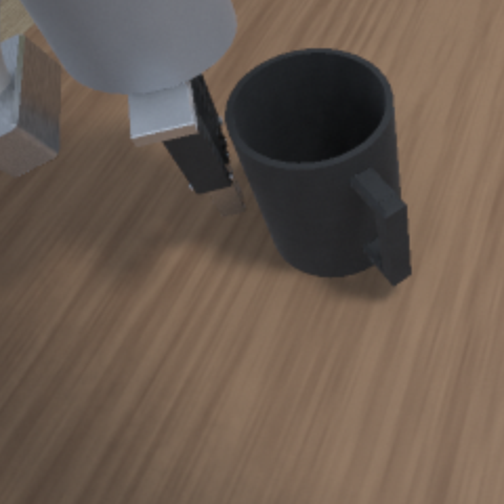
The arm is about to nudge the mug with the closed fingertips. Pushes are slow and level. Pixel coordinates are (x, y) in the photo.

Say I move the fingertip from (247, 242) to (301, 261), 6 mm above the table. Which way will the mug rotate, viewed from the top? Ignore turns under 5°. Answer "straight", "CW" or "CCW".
CCW
